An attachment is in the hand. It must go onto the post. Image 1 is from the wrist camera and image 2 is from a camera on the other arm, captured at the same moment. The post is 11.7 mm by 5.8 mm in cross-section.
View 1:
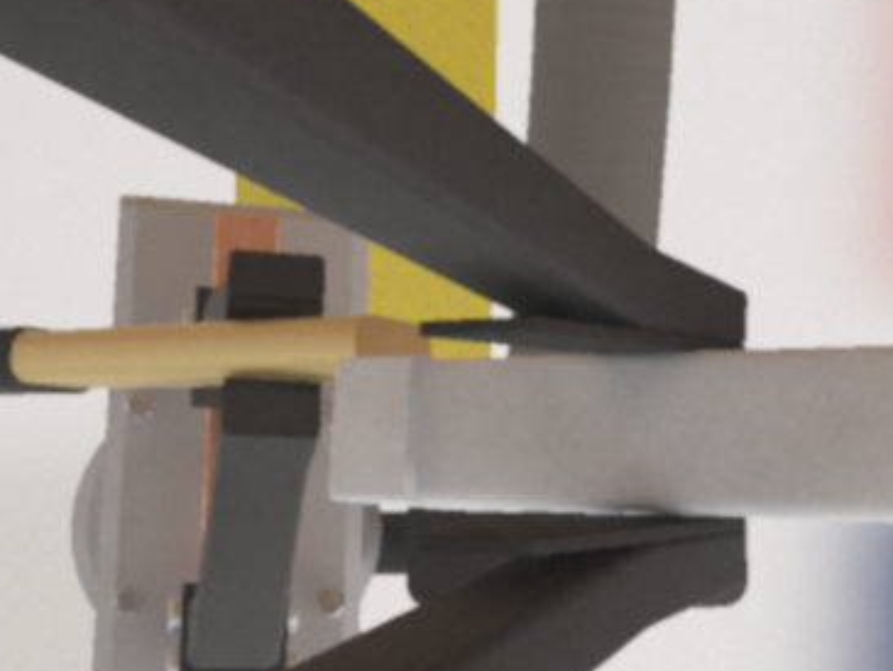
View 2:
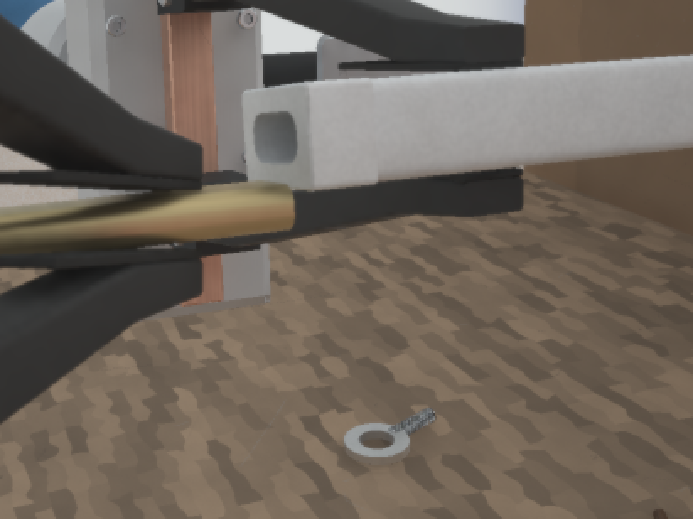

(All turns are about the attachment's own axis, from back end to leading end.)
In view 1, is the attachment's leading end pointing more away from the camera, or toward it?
away
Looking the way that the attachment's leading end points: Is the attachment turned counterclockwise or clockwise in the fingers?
clockwise
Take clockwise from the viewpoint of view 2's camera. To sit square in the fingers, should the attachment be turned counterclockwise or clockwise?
clockwise
